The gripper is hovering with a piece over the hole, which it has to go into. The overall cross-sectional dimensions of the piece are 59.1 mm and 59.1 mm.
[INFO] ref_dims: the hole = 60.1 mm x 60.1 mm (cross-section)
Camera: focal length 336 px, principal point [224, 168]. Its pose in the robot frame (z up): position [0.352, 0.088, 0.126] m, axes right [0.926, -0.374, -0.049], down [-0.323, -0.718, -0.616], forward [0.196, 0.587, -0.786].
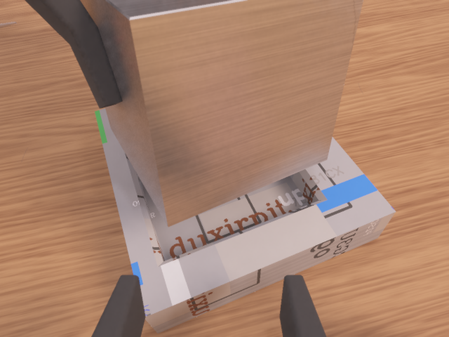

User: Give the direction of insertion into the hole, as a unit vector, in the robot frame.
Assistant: [0.00, 0.00, -1.00]
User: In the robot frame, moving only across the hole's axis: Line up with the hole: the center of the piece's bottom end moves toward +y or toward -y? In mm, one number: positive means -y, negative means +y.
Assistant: 0.2
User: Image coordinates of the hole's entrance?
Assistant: [214, 165]
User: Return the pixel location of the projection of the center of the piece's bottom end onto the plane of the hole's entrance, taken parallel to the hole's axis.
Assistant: [213, 165]
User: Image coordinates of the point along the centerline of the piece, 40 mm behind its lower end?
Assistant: [205, 33]
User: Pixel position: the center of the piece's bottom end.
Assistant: [211, 143]
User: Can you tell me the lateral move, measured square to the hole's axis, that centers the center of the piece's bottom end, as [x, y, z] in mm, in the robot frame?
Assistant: [0.1, -0.2, 0.0]
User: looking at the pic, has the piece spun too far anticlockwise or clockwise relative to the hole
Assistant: anticlockwise
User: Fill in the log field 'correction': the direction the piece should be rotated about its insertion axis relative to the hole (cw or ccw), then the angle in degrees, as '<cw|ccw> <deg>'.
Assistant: cw 8
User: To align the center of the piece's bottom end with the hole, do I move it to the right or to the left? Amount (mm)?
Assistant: right, 0.1 mm
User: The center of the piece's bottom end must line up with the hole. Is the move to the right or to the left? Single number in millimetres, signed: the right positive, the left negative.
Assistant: 0.1
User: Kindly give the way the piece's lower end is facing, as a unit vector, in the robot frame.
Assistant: [-0.11, -0.18, -0.98]
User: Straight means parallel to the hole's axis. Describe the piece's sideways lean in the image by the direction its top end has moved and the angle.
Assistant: Right, 3°
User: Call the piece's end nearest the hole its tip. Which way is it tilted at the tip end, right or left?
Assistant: left
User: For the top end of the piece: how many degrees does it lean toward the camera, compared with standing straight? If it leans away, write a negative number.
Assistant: -12°
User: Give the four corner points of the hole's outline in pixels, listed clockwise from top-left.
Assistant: [125, 138], [250, 99], [319, 197], [162, 259]
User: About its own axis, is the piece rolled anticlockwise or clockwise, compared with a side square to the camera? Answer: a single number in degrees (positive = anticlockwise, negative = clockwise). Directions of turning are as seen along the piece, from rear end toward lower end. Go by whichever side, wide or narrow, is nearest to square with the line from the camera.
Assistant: 27
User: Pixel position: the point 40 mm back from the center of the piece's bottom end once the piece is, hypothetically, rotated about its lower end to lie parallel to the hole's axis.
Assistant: [199, 46]
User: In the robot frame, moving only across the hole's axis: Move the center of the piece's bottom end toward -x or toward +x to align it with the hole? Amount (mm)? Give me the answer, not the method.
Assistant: +x, 0.1 mm
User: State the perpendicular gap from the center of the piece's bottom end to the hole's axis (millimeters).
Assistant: 0.2 mm
